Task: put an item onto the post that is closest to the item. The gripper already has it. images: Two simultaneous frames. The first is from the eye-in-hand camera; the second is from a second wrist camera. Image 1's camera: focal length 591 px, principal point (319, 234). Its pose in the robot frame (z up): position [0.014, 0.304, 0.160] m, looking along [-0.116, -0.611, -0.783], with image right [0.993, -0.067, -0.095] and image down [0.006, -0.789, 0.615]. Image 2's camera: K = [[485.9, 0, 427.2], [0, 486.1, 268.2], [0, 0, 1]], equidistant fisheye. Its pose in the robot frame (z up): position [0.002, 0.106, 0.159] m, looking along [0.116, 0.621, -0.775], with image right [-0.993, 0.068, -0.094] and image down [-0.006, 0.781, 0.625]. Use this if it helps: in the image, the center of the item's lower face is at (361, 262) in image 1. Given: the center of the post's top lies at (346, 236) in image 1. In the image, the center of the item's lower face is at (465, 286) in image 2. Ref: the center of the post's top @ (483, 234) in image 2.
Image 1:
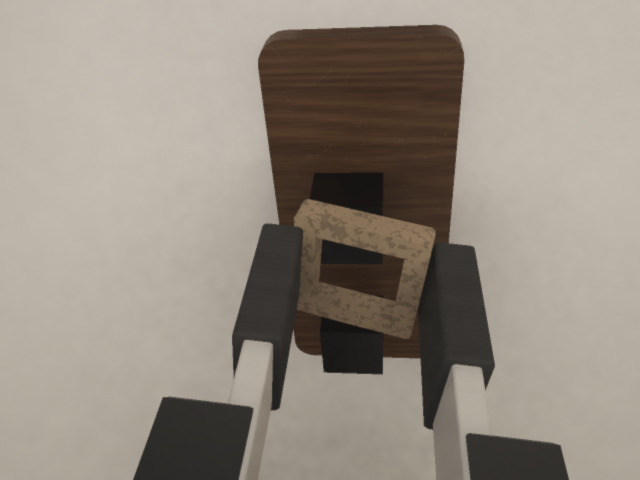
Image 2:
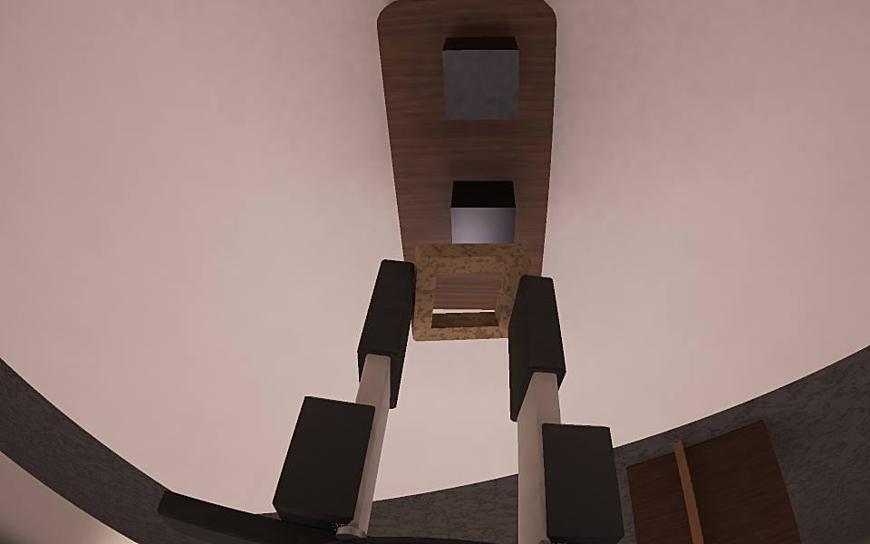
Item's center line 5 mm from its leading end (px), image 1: (356, 275)
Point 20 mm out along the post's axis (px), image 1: (341, 283)
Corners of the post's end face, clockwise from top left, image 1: (307, 207), (382, 207), (382, 264), (313, 263)
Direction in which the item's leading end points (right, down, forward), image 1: [0.29, -0.61, 0.74]
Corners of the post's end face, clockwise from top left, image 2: (450, 207), (515, 207), (513, 259), (453, 259)
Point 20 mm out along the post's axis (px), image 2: (483, 272)
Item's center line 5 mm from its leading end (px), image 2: (468, 297)
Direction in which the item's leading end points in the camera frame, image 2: [-0.10, -0.60, 0.79]
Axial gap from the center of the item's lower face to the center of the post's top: 19 mm
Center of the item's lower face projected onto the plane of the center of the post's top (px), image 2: (467, 250)
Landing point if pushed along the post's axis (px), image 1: (364, 218)
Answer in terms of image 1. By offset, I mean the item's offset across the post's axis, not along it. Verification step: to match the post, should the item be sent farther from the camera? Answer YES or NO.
YES
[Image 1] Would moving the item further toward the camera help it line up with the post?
No
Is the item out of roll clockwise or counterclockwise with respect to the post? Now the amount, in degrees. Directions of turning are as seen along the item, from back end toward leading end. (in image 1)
Clockwise, 8 degrees
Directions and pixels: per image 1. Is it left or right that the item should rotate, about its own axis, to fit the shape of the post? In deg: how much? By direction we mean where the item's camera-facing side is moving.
Left, 8 degrees
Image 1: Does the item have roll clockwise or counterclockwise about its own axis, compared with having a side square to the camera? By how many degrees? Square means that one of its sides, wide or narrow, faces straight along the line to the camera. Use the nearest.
Counterclockwise, 9 degrees
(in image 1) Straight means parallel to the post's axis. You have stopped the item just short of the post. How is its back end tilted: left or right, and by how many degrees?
Left, 11°
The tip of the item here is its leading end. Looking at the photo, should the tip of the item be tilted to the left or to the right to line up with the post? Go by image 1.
To the left.
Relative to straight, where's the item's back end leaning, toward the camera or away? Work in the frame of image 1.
It's leaning away from the camera.
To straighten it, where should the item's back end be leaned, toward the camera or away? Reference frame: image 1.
It should be leaned toward the camera.
